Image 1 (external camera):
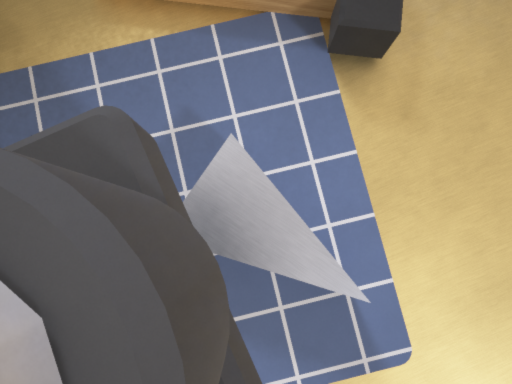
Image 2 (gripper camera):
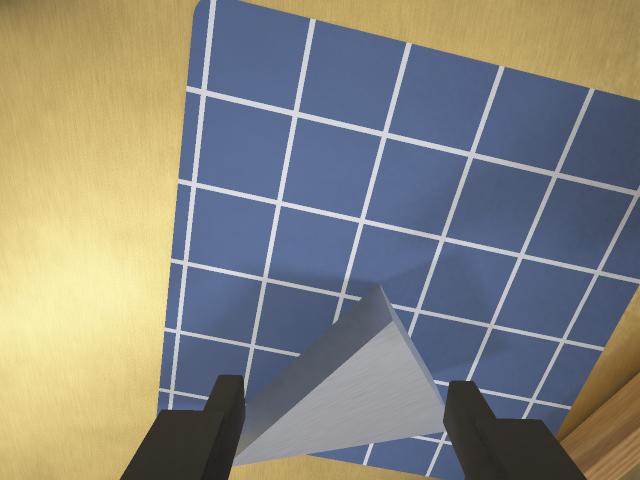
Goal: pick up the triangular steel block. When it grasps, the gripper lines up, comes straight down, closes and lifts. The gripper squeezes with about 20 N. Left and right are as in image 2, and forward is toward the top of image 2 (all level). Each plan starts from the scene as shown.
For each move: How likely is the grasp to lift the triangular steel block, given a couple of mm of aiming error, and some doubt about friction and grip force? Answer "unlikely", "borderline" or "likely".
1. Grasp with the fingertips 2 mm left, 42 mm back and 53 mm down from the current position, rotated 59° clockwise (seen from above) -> borderline
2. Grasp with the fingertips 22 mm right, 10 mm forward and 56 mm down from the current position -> unlikely
